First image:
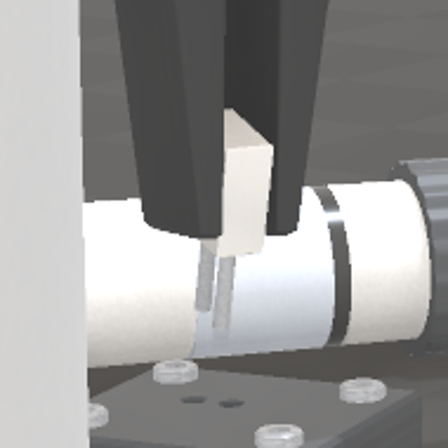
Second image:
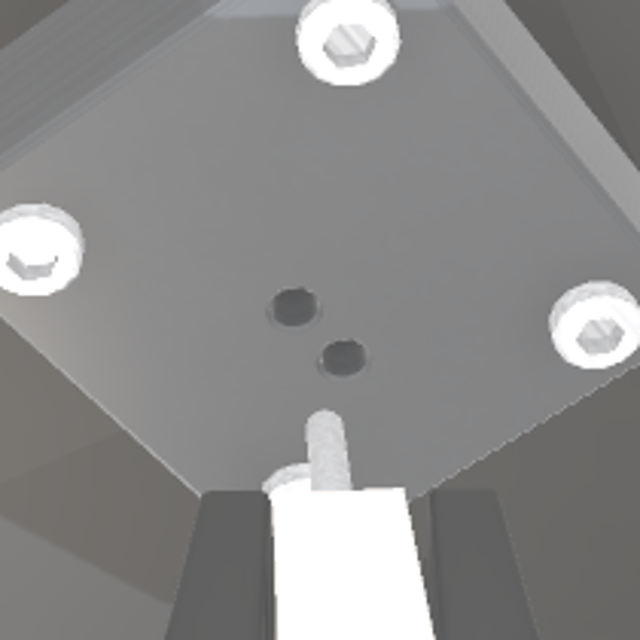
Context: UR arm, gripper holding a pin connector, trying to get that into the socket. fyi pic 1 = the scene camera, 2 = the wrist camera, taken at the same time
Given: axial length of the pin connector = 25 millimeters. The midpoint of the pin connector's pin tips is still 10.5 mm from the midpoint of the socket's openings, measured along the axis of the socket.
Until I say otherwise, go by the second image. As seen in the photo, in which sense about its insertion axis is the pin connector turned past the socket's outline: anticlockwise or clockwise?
clockwise
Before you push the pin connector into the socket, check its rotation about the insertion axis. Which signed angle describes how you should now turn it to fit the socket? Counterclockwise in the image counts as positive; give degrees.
+36°
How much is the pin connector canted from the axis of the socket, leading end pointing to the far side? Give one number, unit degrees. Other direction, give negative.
15
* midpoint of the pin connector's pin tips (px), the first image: (211, 317)
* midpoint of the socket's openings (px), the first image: (212, 401)
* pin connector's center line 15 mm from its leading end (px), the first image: (222, 206)
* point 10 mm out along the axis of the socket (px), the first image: (210, 322)
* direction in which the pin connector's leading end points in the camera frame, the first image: [-0.16, 0.89, 0.42]
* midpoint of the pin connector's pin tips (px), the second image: (325, 470)
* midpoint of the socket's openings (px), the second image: (319, 336)
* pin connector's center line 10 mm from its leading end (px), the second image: (338, 584)
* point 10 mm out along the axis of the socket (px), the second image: (331, 459)
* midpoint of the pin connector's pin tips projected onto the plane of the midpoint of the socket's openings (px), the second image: (313, 339)
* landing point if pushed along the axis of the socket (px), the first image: (214, 400)
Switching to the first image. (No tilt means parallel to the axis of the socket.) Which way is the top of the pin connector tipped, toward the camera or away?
toward
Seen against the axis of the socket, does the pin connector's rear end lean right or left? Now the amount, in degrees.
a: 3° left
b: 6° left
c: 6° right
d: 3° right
c
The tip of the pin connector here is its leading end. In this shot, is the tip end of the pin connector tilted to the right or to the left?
It's tilted to the left.
